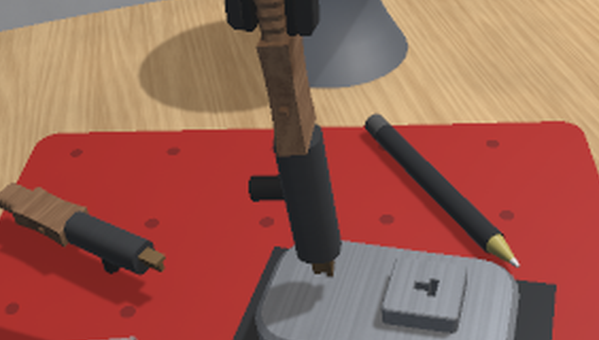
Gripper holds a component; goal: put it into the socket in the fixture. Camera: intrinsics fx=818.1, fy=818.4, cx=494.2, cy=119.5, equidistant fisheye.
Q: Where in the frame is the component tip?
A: (324, 271)

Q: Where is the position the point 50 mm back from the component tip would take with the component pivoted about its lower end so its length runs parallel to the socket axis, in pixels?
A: (307, 108)

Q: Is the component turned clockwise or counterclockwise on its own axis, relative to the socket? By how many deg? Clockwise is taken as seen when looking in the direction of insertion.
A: Can't tell exactly from this view: probably between 12° clockwise and 20° counterclockwise. A closer look or another angle would help.

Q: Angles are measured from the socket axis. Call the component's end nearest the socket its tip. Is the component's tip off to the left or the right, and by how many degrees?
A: The right, 4°

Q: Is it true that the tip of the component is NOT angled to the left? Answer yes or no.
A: yes

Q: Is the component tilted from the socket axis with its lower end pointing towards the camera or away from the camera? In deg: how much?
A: towards, 3°

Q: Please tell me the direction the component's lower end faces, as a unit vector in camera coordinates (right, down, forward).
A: [0.03, 0.85, 0.53]

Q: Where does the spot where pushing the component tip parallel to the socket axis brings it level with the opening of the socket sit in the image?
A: (324, 272)

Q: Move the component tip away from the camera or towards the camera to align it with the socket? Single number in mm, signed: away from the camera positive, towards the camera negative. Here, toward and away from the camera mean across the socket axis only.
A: -7

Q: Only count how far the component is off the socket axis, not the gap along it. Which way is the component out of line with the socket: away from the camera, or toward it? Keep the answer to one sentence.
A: It is out of line away from the camera.

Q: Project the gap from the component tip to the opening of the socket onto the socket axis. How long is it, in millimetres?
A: 0 mm

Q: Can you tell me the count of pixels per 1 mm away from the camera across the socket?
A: 2.9

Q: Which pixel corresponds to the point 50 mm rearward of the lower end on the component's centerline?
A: (291, 102)

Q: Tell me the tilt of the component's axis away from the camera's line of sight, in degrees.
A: 49°

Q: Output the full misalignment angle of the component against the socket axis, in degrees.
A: 5°
